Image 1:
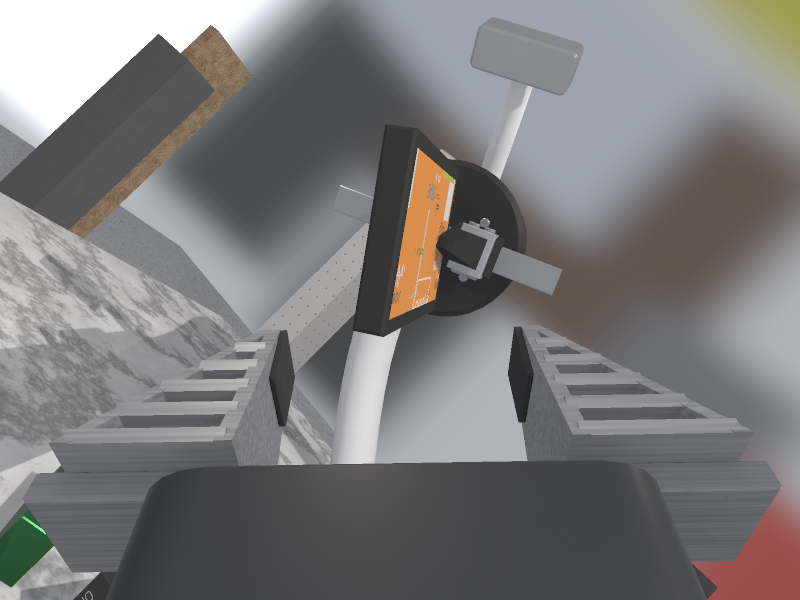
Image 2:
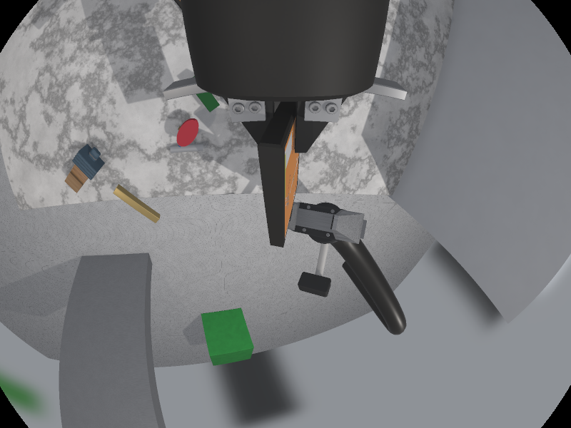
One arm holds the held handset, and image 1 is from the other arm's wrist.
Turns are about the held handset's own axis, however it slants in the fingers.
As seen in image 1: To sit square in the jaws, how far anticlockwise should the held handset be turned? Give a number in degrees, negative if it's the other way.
-11
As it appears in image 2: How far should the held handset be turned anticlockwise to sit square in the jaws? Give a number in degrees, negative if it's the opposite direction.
11
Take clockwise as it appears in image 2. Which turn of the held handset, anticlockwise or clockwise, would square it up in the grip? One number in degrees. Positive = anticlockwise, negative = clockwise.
11
